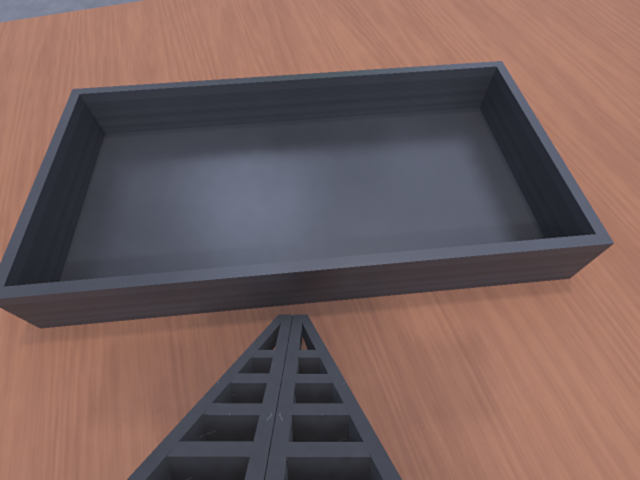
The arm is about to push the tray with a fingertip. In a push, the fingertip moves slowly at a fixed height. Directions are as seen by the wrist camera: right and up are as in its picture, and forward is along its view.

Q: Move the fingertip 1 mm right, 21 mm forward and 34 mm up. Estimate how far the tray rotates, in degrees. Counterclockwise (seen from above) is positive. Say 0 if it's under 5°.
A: 0
